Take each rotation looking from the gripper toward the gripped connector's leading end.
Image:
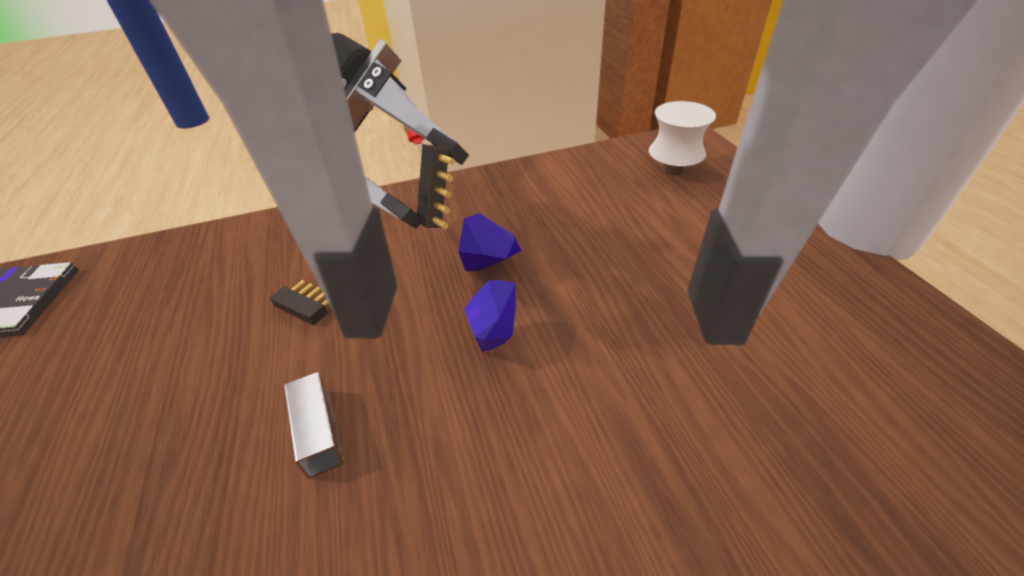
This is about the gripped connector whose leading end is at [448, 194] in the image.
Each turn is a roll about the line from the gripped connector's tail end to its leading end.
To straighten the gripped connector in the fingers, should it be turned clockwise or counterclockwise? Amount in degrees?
31.4 degrees counterclockwise
